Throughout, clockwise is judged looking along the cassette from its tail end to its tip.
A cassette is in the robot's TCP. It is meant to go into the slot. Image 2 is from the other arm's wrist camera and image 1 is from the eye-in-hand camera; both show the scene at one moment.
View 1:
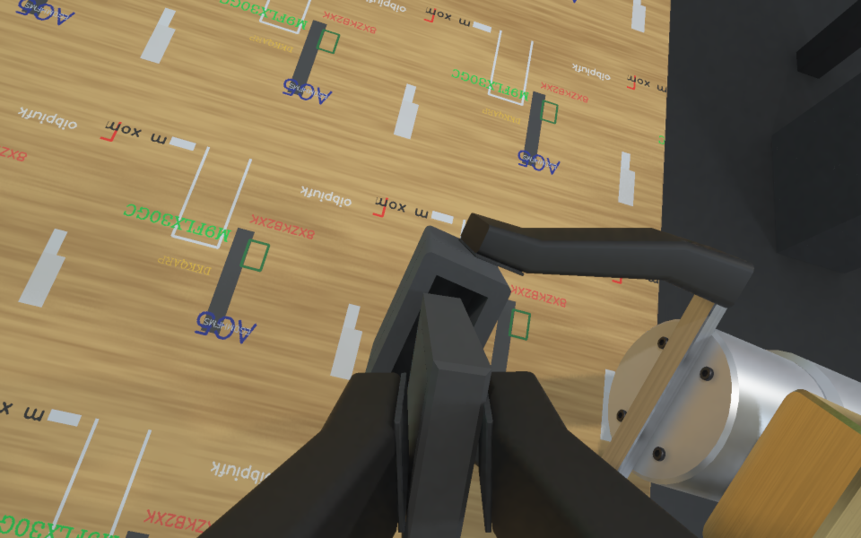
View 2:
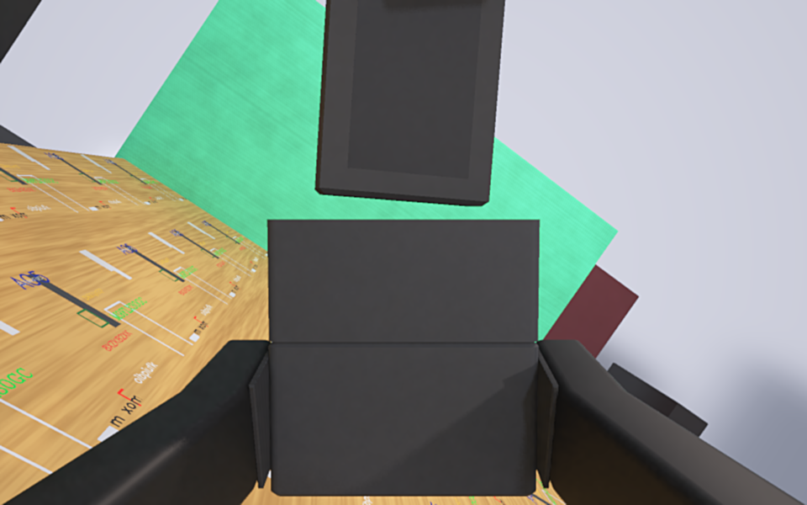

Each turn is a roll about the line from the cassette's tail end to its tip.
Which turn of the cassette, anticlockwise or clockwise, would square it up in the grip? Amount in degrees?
10 degrees anticlockwise
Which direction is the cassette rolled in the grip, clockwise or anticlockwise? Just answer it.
Clockwise
